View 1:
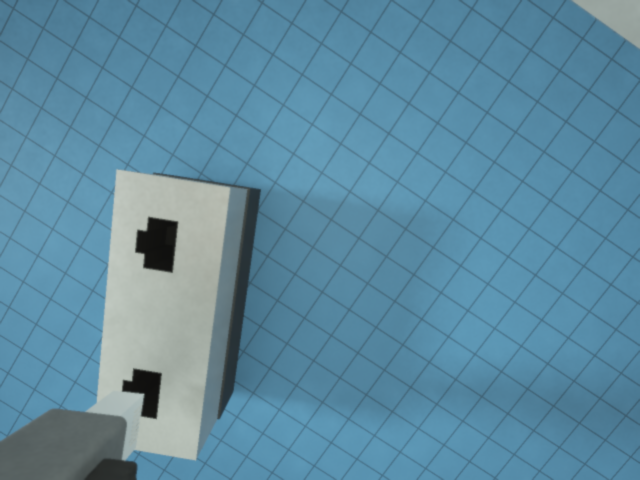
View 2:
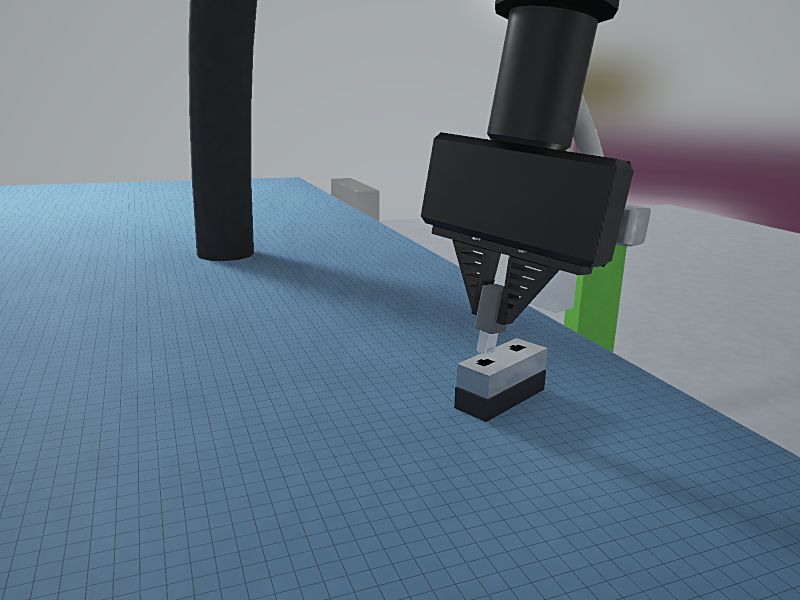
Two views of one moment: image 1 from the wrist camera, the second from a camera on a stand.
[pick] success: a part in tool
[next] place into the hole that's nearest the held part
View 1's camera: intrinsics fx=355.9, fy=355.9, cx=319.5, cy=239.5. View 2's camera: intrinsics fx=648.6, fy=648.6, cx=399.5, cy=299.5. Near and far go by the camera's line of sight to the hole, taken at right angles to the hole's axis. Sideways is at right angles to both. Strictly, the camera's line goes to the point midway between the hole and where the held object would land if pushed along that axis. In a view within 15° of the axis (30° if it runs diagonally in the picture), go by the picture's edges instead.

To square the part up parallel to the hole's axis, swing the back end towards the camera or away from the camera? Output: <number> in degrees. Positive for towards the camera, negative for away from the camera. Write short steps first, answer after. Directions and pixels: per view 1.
Tip at (125, 418)
10 mm back along its center line: (98, 443)
If it were straight, that would be at (94, 450)
The difference has a component of 7.2 px towards the camera
At about 4.72 px/mm, that's 7.2 / 4.72 = 1.5 mm
Its back end leans asin(1.5 / 10) = 9° that way, so its tip points away from the camera
So: -9

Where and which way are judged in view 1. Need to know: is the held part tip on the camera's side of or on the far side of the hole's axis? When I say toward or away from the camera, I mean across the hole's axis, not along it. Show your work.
View 1: tip at (125, 418), hole at (145, 393)
View 2: tip at (485, 351), hole at (485, 362)
Let g be the gap along the axis, d the offset away from view 1's camera, and s the offset to the right in view 1
s ≈ 0.6 mm
In view 1 it looks 5.8 mm out along the axis: 0.63 g + 0.77 d = 5.8
In view 2 it looks 7.1 mm out along the axis: 0.92 g - 0.13 d - 0.37 s = 7.1
Solving: g = 8.1 mm, d = 0.9 mm
So: Far side

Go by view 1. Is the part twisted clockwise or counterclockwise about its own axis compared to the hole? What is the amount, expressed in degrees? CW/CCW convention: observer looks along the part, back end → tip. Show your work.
Across its tip, its midline runs from (104, 416) to (145, 420)
Matched to the hole, that would run from (104, 415) to (145, 421)
So it's rolled about 1° counterclockwise
So: Counterclockwise, 1°
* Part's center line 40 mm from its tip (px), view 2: (497, 292)
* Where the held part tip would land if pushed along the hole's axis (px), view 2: (484, 363)
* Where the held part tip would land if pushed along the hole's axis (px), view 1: (144, 397)

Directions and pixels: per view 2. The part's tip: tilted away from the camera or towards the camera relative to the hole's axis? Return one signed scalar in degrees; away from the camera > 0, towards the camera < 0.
-5
